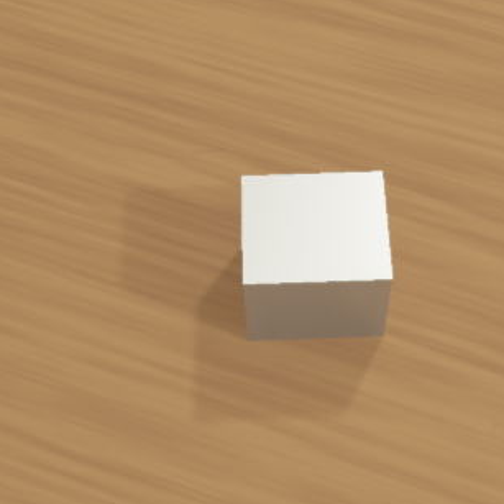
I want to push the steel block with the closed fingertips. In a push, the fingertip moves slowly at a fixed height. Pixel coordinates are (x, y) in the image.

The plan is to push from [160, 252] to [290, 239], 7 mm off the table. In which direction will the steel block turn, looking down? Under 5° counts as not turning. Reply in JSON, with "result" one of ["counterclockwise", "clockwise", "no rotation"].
{"result": "clockwise"}
